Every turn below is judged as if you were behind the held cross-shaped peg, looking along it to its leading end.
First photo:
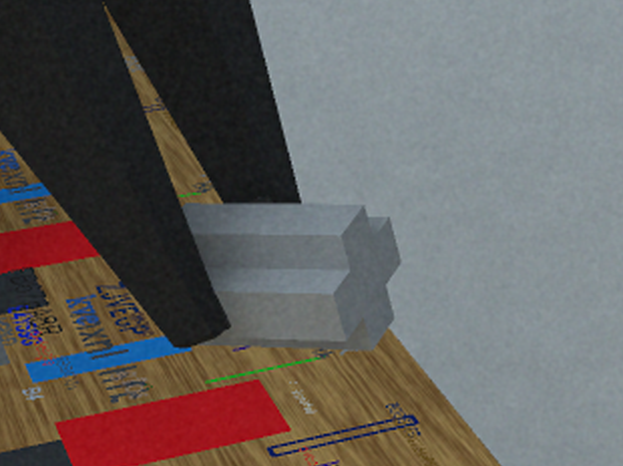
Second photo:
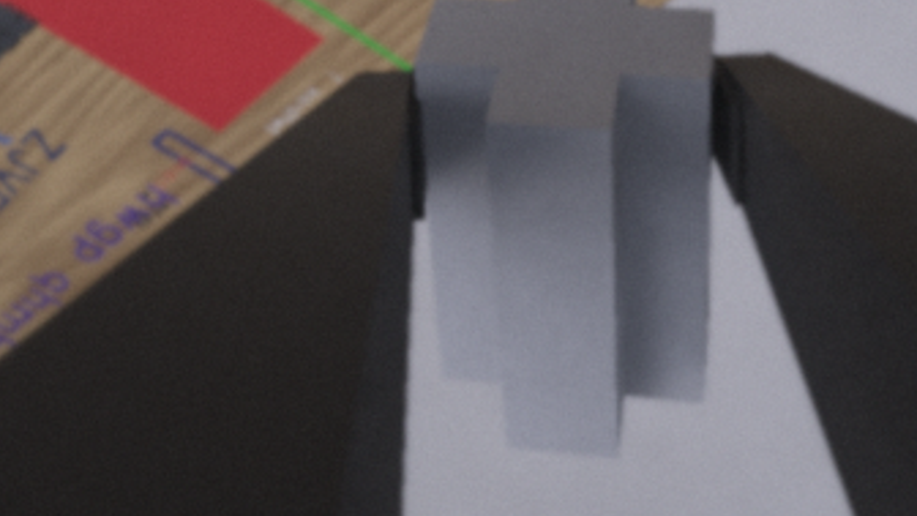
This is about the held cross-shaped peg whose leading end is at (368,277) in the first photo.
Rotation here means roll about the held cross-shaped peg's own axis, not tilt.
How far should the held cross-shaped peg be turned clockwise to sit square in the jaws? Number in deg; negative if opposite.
-11
